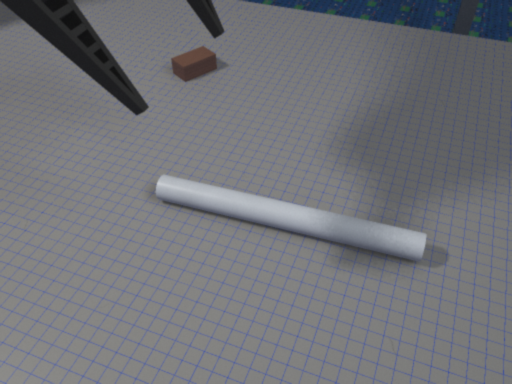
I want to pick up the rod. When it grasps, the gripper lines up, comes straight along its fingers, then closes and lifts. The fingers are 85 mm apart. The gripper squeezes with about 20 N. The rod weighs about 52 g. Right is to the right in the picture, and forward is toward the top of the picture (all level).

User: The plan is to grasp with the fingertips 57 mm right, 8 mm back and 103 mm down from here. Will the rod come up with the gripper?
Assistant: No
